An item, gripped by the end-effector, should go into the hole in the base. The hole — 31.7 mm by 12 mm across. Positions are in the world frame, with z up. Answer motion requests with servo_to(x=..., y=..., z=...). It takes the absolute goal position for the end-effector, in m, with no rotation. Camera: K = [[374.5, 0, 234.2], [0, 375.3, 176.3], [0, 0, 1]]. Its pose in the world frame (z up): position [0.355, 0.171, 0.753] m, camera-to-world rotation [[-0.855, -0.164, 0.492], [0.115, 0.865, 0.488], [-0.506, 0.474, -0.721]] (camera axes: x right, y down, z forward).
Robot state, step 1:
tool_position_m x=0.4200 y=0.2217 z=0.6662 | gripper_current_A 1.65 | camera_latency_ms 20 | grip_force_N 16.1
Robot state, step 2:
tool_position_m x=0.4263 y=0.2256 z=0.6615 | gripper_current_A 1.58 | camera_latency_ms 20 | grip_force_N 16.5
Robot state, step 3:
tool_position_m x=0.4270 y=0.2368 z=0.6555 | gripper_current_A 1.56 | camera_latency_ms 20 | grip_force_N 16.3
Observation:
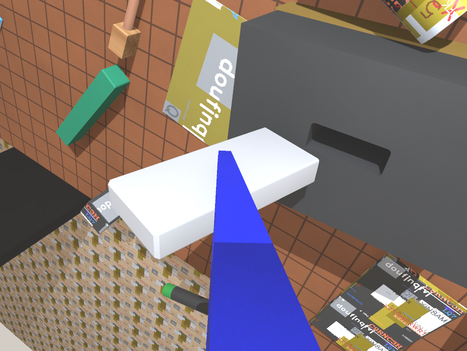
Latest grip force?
16.3 N
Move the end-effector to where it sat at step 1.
servo_to(x=0.4200, y=0.2217, z=0.6662)
